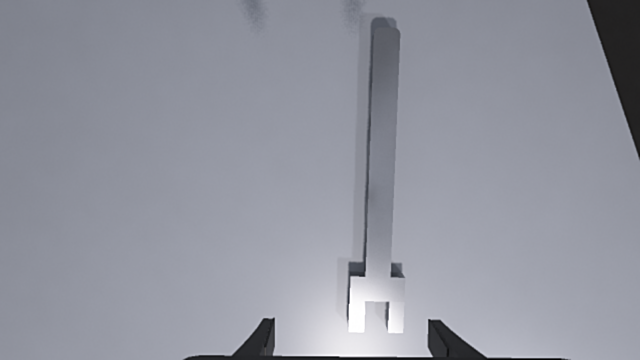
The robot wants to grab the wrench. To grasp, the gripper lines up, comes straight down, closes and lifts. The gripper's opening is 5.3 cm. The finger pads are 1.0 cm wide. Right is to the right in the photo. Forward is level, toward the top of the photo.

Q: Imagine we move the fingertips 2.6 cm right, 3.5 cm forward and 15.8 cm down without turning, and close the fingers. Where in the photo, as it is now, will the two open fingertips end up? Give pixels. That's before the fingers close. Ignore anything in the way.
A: [335, 185] and [402, 185]

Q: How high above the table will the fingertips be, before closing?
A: 0.7 cm

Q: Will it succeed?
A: Yes
